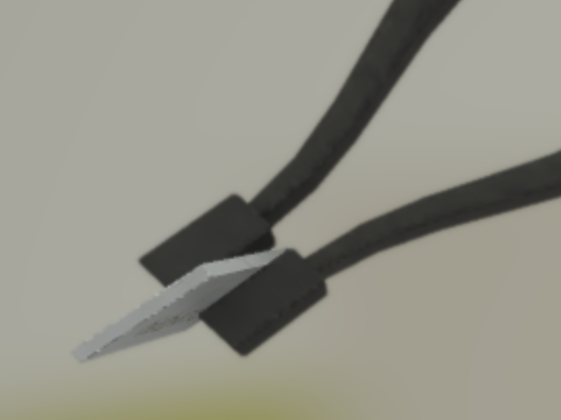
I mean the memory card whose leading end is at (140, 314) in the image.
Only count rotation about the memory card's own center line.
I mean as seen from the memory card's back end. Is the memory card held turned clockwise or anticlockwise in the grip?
Anticlockwise
